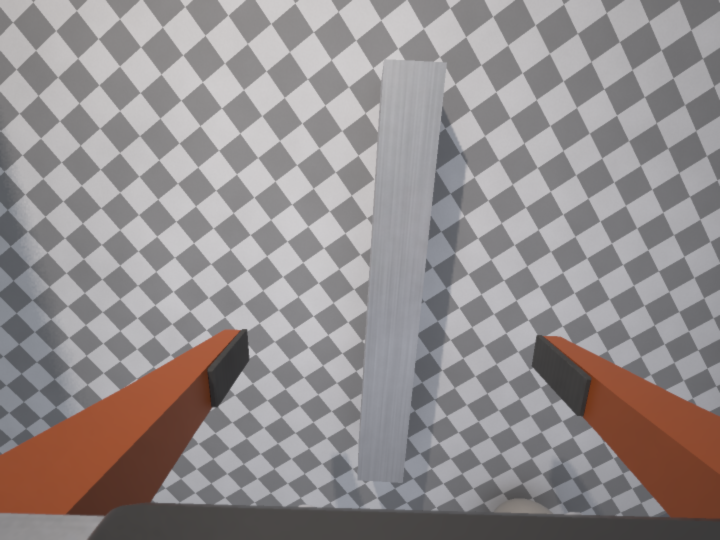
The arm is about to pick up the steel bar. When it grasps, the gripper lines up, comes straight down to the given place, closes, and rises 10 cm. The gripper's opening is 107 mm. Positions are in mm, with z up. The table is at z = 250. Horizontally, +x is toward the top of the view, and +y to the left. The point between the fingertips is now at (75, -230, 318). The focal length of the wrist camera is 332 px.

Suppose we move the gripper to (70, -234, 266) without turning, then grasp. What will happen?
It's held firmly, and lifts cleanly.

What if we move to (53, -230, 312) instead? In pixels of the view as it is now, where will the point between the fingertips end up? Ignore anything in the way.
(388, 389)

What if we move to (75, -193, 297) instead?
(303, 324)
